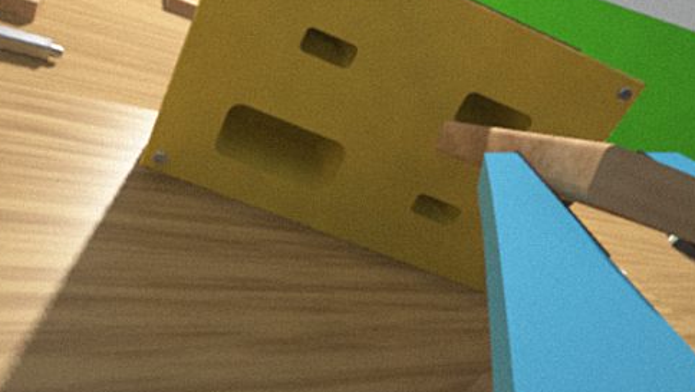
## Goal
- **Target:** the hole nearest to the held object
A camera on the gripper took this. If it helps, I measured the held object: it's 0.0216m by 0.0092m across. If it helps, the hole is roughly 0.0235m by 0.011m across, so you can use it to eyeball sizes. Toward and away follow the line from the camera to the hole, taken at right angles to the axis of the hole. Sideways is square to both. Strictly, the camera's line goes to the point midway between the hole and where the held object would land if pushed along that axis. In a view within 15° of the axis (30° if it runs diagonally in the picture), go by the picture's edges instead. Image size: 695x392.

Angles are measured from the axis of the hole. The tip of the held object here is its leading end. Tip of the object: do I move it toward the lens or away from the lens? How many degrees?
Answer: Toward the lens, 13°
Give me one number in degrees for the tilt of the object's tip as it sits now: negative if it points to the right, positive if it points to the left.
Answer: +14°
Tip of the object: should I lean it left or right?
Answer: Right.
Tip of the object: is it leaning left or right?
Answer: Left.
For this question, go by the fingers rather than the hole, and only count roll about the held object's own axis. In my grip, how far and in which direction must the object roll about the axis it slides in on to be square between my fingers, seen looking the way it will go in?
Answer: 22° counterclockwise
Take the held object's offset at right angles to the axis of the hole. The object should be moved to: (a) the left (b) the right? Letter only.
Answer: b
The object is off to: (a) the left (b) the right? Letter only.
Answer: a
